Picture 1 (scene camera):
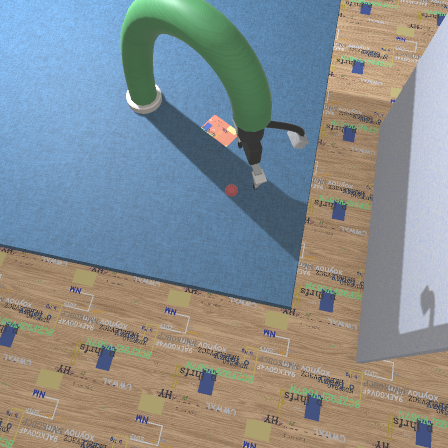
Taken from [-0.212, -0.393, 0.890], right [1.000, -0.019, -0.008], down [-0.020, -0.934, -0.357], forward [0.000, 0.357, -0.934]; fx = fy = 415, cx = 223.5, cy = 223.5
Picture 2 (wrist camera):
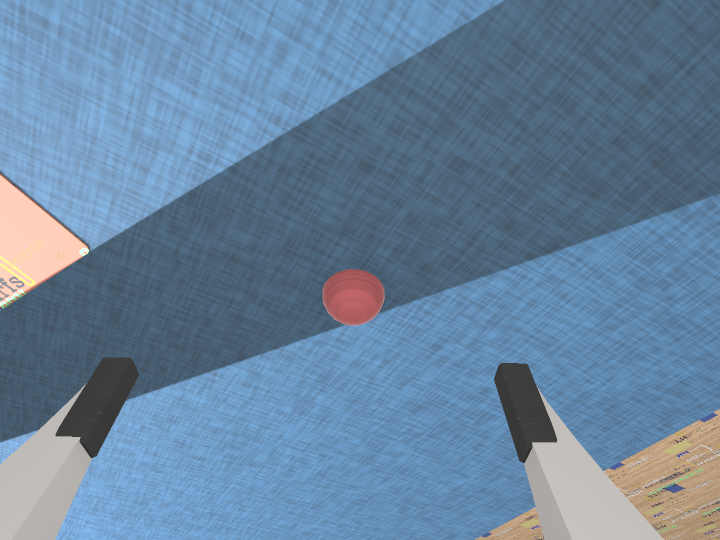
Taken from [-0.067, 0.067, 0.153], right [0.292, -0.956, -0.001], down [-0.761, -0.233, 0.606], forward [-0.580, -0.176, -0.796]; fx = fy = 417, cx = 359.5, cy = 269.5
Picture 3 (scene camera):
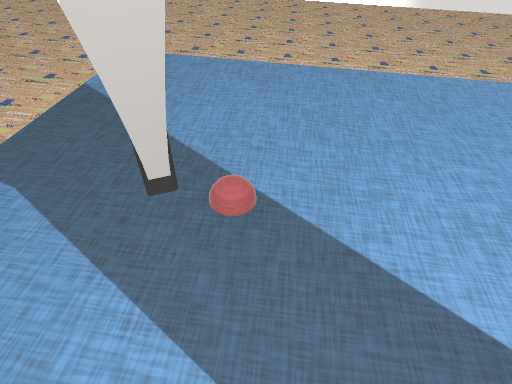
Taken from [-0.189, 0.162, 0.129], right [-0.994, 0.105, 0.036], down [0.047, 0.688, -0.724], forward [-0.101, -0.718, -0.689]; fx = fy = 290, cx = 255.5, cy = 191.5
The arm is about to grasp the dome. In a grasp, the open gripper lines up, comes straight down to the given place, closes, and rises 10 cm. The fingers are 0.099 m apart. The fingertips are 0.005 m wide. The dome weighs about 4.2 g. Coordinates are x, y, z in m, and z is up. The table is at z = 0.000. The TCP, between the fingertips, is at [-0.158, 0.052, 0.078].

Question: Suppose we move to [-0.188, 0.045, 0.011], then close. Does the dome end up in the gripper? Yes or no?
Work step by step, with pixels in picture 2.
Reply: Open fingertips: [218, 292] and [439, 296]
Their height above the table: 0.011 m
Way in: clear.
The fingers overlap it by 0.003 m from their tips.
They meet a corner or a slope.
That's too steep for friction to hold.
Answer: No
